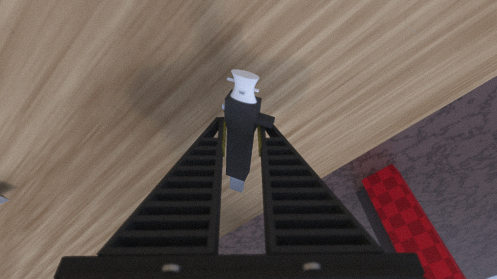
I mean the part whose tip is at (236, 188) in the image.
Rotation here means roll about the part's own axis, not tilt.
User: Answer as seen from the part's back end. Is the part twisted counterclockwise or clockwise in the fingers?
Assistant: clockwise
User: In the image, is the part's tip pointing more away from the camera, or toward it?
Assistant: away
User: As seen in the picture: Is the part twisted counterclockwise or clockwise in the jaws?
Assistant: clockwise
